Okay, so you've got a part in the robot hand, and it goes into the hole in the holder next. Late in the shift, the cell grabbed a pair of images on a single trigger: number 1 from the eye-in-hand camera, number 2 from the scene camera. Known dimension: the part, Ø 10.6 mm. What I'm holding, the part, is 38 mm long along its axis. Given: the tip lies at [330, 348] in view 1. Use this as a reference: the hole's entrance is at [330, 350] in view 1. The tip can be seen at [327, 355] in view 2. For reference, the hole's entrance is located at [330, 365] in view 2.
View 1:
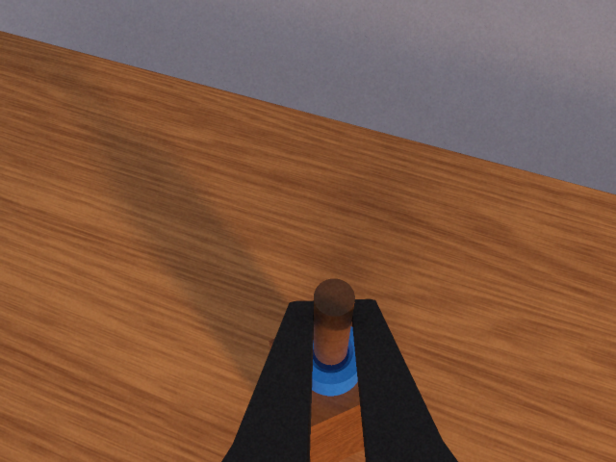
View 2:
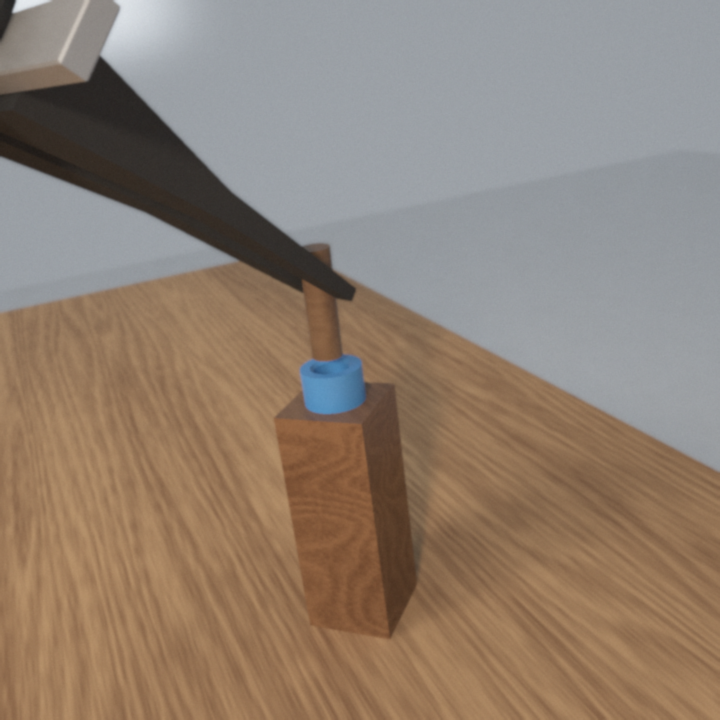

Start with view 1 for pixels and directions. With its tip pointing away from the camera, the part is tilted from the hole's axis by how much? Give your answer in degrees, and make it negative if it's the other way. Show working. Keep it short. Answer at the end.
If it were straight, the part would be seen about 20° from end-on
It's seen about 20° from end-on
Its back end leans 20 - 20 = 0°
Answer: 0
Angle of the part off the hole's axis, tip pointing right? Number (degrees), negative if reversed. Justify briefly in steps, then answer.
Tip at [330, 348]
30 mm back along its center line: [333, 309]
If it were straight, that would be at [330, 309]
The difference has a component of 3.1 px right
At about 3.74 px/mm, that's 3.1 / 3.74 = 0.8 mm
Its back end leans asin(0.8 / 30) = 2° that way, so its tip points left
Answer: -2
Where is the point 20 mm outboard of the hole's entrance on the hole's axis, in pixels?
[330, 327]
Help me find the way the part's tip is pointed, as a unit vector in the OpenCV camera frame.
[0.01, 0.52, 0.85]
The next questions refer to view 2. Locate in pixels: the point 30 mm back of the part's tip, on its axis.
[316, 271]
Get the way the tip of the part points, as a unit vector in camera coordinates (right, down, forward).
[0.10, 0.92, 0.38]
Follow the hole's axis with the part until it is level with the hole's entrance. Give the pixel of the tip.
[329, 366]
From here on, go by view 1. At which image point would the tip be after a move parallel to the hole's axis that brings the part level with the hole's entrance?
[330, 353]
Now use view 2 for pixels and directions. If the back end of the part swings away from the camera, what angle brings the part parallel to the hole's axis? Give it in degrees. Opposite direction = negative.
1
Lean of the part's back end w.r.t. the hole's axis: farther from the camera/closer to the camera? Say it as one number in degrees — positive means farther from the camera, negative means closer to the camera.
-1
